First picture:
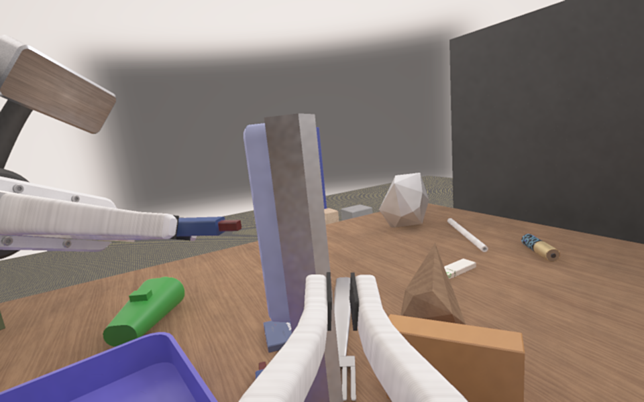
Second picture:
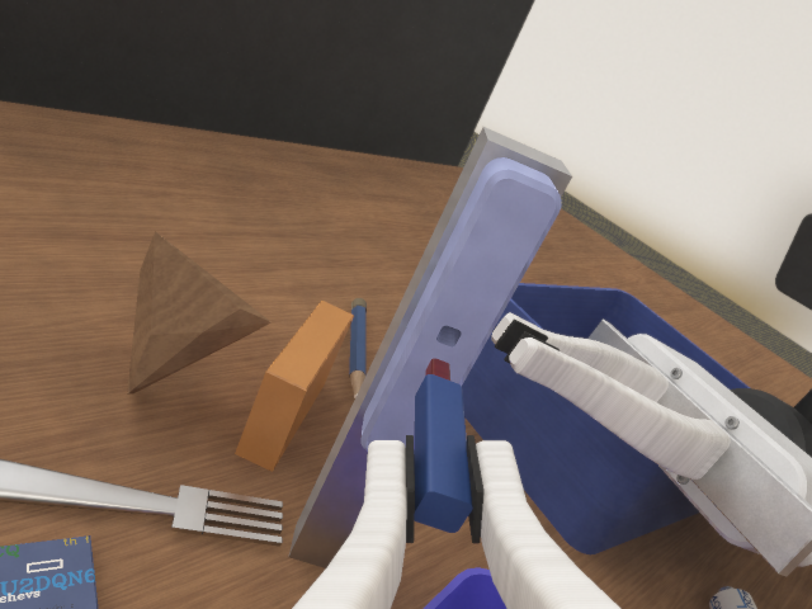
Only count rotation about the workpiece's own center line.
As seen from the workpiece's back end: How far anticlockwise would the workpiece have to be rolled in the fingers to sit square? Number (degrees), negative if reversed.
22
